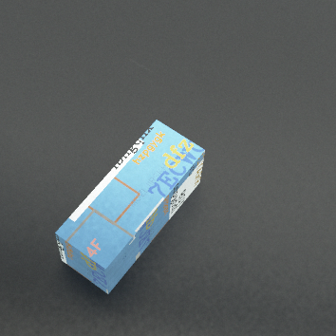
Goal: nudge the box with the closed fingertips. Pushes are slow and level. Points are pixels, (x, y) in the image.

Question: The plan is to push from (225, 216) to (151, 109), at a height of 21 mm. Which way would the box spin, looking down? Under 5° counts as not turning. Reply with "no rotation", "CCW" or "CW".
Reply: CCW
